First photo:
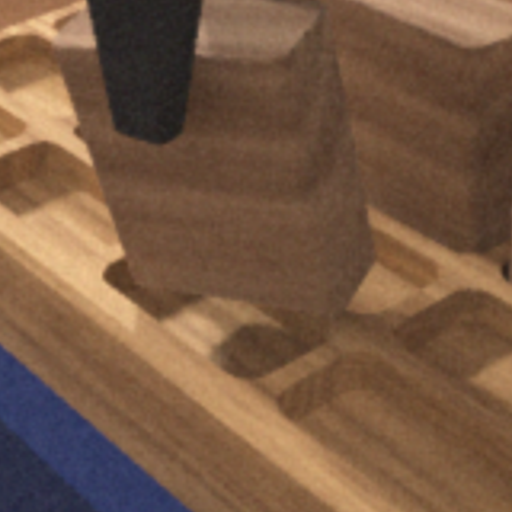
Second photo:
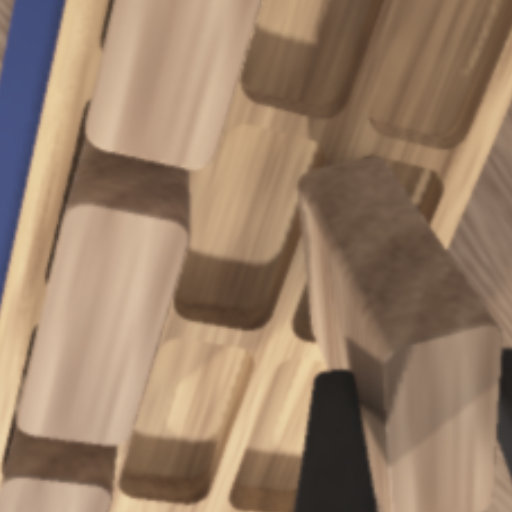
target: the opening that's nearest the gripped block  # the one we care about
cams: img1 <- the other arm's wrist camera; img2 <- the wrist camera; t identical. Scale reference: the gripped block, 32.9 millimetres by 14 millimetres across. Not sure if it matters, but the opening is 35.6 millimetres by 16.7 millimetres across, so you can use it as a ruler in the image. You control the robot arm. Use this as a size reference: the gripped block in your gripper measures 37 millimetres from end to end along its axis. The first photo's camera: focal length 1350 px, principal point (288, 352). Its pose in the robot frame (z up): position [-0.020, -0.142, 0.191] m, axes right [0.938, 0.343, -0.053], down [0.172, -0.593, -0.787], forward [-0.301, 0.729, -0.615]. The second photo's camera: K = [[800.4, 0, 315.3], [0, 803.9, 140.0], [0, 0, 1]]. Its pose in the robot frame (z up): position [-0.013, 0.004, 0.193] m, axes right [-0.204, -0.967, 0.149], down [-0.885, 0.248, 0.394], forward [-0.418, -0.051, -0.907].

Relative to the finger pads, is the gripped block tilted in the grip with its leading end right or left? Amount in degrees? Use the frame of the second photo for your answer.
12° left
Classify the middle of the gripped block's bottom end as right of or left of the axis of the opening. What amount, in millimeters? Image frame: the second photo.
2.4 mm left
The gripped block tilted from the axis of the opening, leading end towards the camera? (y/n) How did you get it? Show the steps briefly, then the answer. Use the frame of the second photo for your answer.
Leading end at (347, 251)
30 mm back along its center line: (420, 392)
If it were straight, that would be at (392, 379)
The difference has a component of 23.7 px away from the camera
At about 6.25 px/mm, that's 23.7 / 6.25 = 3.8 mm
Its back end leans asin(3.8 / 30) = 7° that way, so its leading end points towards the camera
Final answer: Yes
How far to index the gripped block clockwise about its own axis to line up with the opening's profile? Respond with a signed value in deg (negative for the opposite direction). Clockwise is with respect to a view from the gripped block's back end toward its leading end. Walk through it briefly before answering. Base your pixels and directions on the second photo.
Across its leading end, its midline runs from (304, 262) to (389, 241)
Matched to the opening, that would run from (306, 246) to (386, 256)
So it's rolled about 24° counterclockwise
Final answer: 24
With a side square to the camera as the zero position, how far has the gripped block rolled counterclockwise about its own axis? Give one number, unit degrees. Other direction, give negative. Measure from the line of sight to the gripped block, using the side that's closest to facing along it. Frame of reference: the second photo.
-18
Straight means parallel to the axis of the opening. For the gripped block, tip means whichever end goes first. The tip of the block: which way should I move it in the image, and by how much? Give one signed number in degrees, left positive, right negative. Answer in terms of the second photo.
-5°
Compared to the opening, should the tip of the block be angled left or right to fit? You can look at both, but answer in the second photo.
Right.
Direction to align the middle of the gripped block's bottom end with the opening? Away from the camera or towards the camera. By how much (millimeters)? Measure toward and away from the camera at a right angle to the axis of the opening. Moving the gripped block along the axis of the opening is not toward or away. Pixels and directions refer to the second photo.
5.3 mm away
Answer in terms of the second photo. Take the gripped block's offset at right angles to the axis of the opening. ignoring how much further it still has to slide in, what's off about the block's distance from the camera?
it's too close
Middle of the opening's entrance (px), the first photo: (213, 301)
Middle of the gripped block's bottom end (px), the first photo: (252, 268)
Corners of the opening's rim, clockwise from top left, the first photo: (91, 272), (185, 227), (344, 332), (246, 387)
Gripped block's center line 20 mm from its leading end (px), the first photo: (219, 145)
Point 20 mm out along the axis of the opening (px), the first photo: (199, 174)
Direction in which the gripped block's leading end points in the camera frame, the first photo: [0.20, 0.74, 0.65]
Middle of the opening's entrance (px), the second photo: (366, 258)
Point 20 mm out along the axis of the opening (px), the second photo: (395, 333)
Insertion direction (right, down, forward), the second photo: [-0.15, -0.39, 0.91]
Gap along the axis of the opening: 4.3 mm
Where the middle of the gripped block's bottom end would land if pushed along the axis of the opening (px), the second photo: (342, 237)
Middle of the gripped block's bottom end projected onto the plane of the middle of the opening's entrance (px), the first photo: (254, 294)
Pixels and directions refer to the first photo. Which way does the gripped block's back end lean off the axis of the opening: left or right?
Left
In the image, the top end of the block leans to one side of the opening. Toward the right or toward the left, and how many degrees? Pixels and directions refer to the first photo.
Toward the left, 8°
